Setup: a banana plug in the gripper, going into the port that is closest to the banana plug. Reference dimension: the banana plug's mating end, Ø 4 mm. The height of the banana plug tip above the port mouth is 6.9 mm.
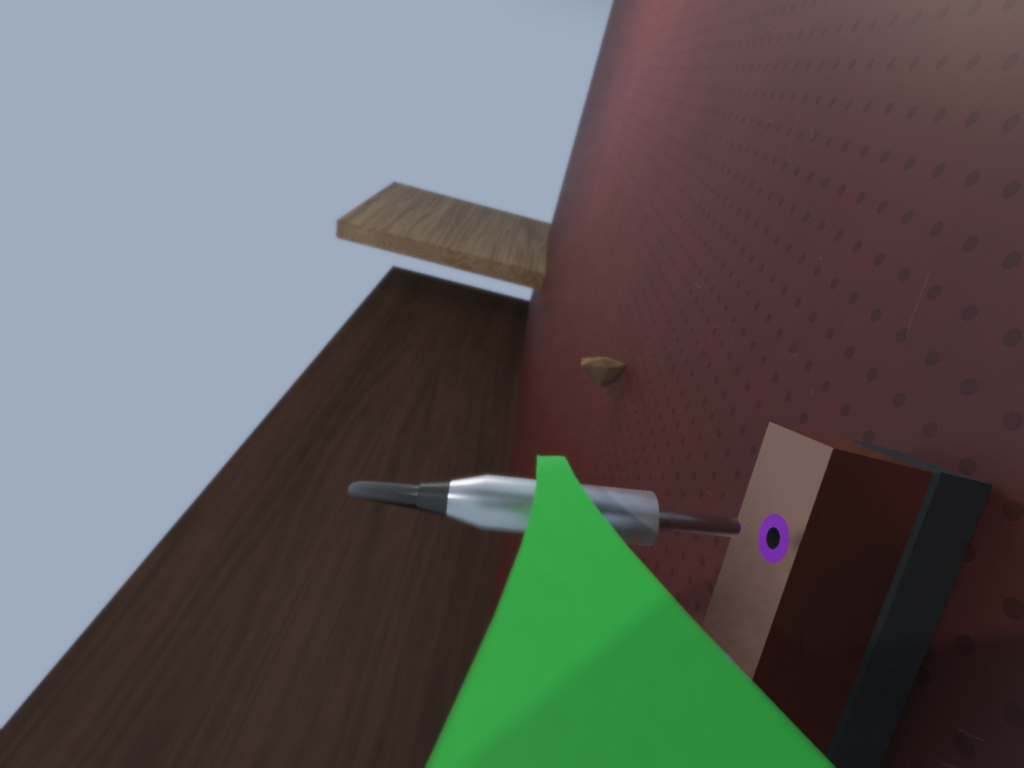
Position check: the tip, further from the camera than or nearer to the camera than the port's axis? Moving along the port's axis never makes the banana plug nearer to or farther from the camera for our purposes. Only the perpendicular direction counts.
further
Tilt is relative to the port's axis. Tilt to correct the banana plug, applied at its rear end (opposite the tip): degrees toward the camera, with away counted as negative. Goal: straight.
3°
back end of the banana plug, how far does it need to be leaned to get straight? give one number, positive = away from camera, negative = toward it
-3°
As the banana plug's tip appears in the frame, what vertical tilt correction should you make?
Tip tilted down
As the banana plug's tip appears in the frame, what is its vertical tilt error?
Tip tilted up
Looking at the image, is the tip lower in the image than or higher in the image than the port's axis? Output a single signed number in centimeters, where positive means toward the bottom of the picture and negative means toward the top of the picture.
-0.05
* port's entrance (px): (773, 538)
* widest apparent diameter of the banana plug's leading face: 14 px
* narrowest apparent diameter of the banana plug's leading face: 7 px
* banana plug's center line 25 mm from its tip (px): (615, 515)
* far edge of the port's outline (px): (766, 536)
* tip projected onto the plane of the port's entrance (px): (769, 534)
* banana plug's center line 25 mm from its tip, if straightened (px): (619, 500)
